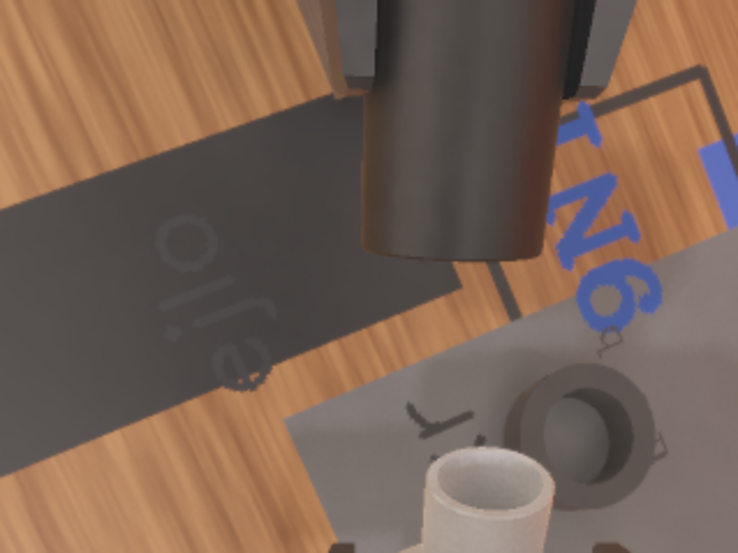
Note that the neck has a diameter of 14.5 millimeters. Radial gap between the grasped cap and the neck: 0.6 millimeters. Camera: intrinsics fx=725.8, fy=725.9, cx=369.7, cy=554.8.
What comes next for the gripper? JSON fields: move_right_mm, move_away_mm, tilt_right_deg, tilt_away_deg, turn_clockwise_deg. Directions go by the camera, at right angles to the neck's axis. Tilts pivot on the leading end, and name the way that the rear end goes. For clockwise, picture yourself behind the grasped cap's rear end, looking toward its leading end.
{"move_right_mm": 6.7, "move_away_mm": -15.1, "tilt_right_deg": 0, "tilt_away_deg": -11, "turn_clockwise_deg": 0}

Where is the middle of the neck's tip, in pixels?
(489, 479)

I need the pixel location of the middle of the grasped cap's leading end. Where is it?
(450, 250)

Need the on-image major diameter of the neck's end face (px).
129 px

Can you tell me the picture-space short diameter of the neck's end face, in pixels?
71 px

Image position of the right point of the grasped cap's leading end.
(541, 254)

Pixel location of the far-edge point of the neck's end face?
(491, 446)

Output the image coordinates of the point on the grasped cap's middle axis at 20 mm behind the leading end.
(466, 32)

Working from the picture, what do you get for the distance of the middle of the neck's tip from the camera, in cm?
8.4 cm

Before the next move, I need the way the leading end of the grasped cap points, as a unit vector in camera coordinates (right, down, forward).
[-0.03, 0.87, 0.49]

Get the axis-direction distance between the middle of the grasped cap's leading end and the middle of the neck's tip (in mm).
20.0 mm

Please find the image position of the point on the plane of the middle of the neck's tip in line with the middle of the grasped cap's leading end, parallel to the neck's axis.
(439, 410)

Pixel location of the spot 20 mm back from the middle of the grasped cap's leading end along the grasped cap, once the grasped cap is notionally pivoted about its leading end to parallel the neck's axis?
(465, 30)
